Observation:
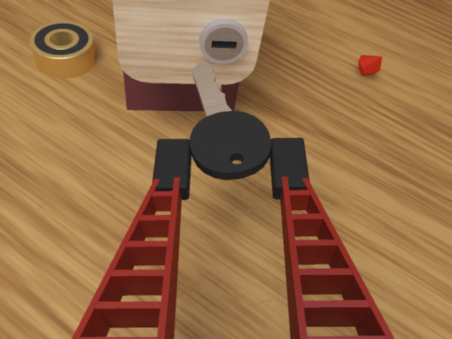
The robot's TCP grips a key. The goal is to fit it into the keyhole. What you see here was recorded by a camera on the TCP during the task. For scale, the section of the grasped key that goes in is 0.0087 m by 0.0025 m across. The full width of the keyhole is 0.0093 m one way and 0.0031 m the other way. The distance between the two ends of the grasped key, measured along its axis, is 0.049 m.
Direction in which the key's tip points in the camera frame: [-0.26, -0.77, 0.58]
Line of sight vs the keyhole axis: 38 deg
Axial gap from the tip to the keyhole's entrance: 12 mm
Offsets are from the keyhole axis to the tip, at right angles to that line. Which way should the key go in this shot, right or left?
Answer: It should go right.
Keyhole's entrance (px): (224, 44)
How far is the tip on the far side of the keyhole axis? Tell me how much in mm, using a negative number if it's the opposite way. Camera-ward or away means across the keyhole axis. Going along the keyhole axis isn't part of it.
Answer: -2
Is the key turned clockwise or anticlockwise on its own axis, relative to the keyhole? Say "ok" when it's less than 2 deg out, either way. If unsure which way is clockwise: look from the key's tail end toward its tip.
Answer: Anticlockwise
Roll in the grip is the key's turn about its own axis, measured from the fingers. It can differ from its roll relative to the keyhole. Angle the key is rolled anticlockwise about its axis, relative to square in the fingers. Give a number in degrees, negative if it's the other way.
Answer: 0
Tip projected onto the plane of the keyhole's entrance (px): (200, 43)
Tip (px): (202, 65)
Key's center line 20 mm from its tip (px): (216, 104)
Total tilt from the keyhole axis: 9 deg
